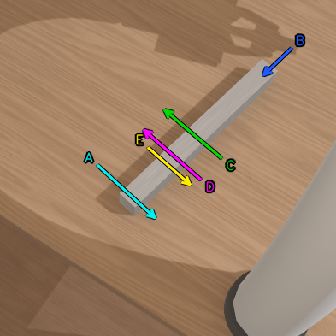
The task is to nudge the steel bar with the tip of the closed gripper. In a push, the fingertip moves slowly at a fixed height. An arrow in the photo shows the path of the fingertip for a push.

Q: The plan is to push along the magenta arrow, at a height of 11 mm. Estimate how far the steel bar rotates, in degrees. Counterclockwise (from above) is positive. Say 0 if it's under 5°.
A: -33
